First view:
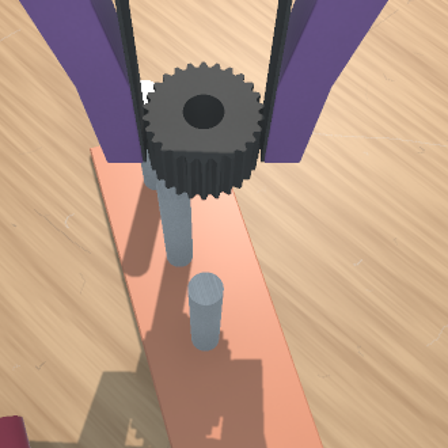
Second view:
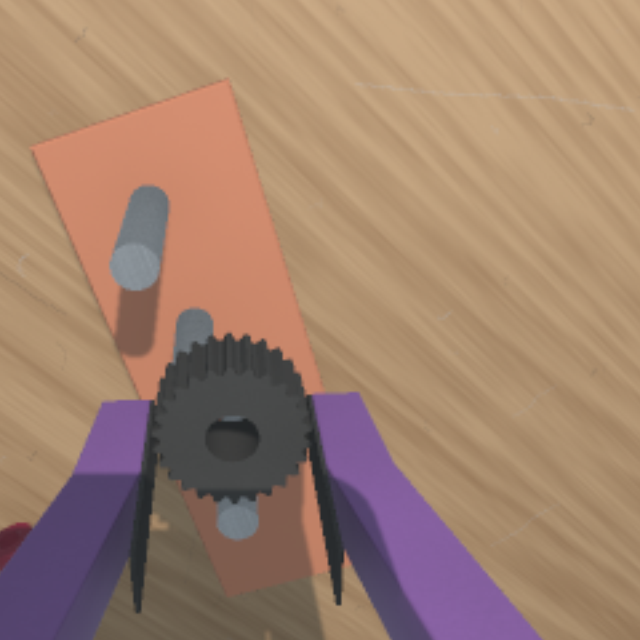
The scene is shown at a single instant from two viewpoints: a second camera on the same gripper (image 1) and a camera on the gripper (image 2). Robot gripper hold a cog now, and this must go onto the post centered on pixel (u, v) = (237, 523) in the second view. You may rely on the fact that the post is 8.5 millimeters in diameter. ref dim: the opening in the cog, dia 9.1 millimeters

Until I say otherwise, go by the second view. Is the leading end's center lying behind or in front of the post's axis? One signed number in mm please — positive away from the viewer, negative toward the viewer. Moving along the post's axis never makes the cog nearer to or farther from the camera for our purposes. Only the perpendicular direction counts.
-32.9

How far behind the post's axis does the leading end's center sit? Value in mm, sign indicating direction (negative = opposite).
-32.9

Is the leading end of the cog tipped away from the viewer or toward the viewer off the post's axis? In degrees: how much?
0°

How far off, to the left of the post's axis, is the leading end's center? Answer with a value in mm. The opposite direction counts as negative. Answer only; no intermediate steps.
+0.4

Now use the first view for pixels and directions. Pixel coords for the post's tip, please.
(205, 288)

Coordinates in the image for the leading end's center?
(203, 152)

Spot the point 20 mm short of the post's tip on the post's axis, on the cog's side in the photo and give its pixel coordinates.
(206, 247)

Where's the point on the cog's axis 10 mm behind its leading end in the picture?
(203, 122)

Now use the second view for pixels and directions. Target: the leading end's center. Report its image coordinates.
(231, 399)

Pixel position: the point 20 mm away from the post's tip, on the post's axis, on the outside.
(240, 590)

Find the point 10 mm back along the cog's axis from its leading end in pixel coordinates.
(232, 429)

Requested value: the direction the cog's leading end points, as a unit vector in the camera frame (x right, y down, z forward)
[-0.03, -0.49, 0.87]

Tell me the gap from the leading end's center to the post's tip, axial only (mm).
6.4 mm

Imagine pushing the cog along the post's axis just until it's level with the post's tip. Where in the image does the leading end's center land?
(230, 382)

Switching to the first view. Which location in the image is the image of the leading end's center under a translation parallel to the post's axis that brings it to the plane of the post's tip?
(203, 168)
